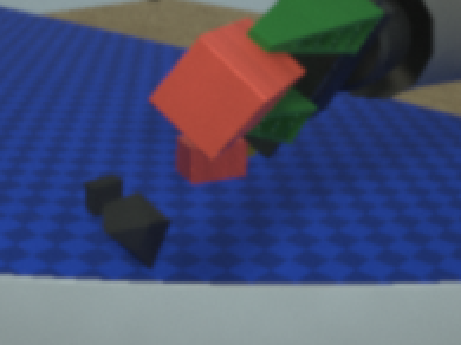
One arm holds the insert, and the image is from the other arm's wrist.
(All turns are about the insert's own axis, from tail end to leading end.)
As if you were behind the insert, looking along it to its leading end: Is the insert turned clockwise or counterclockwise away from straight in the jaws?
Counterclockwise

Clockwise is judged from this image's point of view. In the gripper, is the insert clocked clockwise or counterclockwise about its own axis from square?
Clockwise

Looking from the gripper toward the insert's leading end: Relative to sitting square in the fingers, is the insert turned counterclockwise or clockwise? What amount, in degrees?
Counterclockwise, 7 degrees

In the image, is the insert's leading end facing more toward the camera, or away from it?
Toward
